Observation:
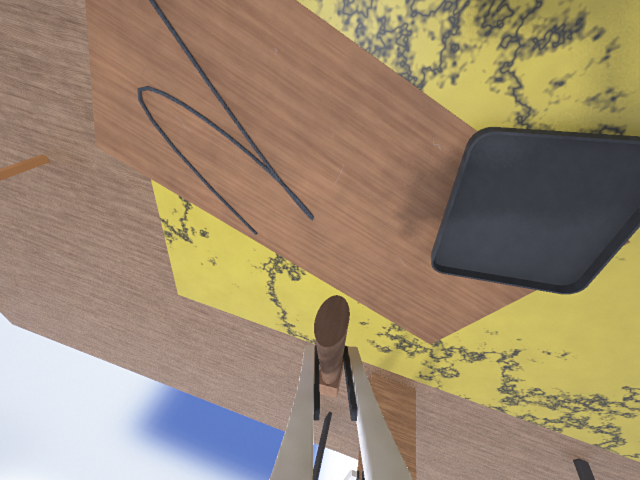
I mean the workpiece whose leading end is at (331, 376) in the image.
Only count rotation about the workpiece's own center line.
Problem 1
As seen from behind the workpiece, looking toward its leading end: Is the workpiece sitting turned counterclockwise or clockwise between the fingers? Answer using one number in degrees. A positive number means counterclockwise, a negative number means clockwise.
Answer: -15

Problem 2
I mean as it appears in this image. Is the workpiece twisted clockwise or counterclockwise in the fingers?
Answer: Clockwise

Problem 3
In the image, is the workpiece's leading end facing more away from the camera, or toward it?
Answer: Away
